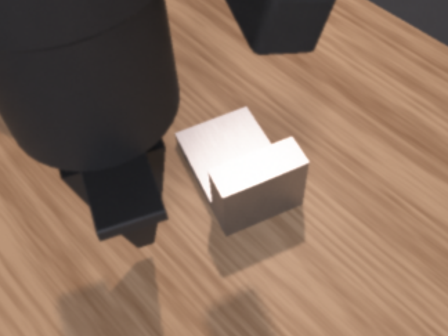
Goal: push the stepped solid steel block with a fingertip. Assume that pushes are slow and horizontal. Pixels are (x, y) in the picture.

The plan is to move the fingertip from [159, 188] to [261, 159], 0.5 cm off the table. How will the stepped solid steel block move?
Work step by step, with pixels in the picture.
In the picture, it goes mostly right.
The center of mass is at [246, 174]. Projected to the push's height, it's at [246, 183].
The push's line passes above the center of mass.
Pushing right, above the center of mass, turns it clockwise.
Answer: It slides, and turns clockwise by about 45° (seen from above).
